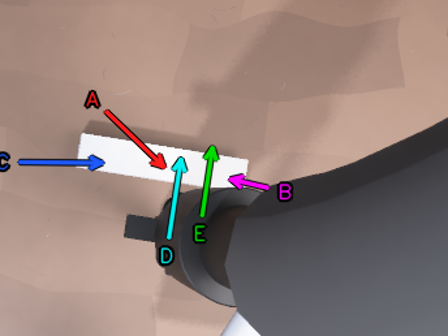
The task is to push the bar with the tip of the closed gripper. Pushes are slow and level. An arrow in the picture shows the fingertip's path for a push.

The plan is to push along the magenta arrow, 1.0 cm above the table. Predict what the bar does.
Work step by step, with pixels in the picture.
The push goes from [267, 187] to [231, 179].
In the picture, it goes mostly left.
The center of mass is at [160, 163].
The push's line passes through the center of mass.
Pushing left, through the center of mass, slides it with almost no turn.
Answer: It slides along with almost no turn.
